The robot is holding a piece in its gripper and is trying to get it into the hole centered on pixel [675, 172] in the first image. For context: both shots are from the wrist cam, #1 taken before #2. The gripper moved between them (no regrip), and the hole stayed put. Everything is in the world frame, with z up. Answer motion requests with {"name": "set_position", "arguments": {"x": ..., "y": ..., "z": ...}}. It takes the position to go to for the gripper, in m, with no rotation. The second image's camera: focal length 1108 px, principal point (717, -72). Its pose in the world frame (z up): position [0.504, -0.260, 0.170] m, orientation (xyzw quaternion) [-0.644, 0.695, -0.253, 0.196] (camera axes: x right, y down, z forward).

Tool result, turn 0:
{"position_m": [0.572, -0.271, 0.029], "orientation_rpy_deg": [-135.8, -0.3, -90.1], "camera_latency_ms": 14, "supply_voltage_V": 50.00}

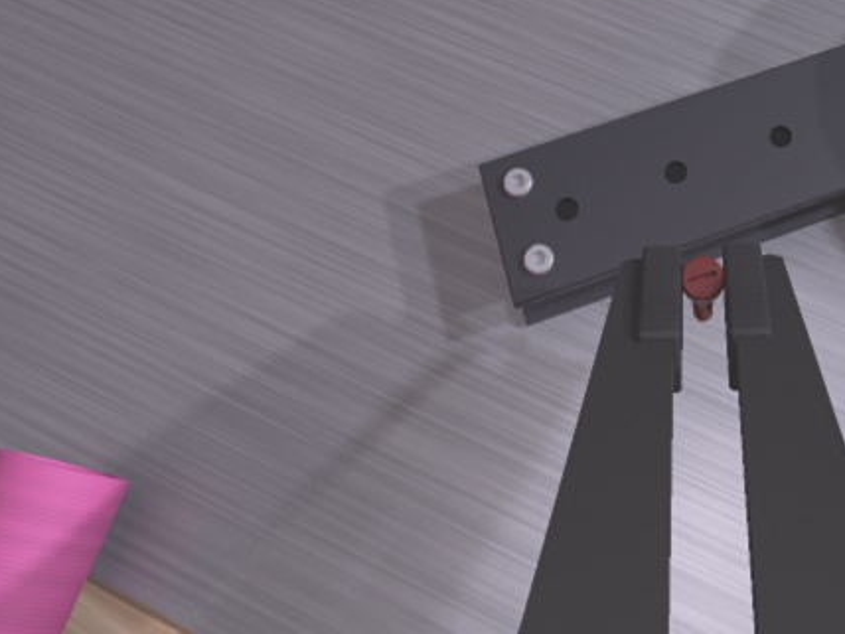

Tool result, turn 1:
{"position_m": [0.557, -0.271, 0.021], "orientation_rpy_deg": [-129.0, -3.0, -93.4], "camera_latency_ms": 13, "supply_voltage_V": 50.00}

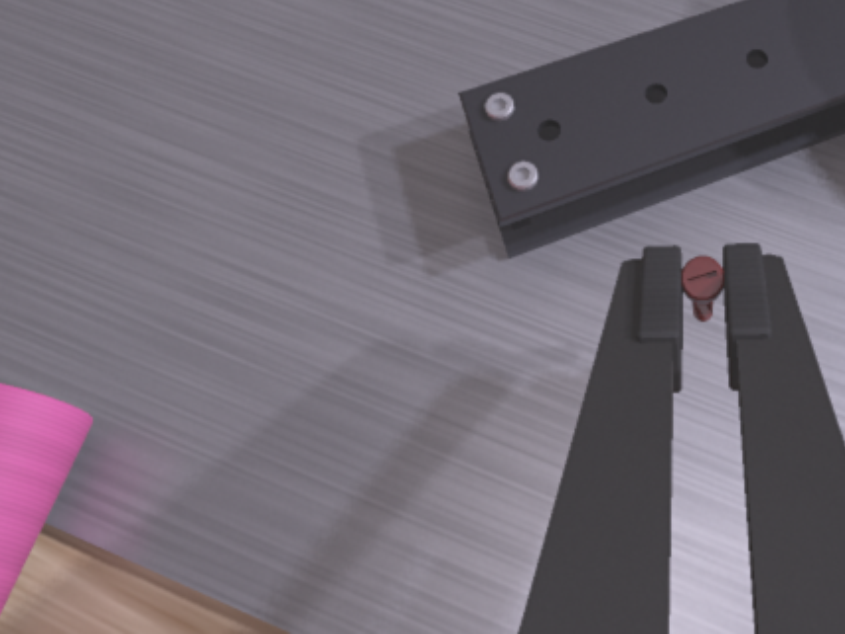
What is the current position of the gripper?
[0.557, -0.271, 0.021]
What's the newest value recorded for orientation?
[-129.0, -3.0, -93.4]
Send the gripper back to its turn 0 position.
{"name": "set_position", "arguments": {"x": 0.572, "y": -0.271, "z": 0.029}}
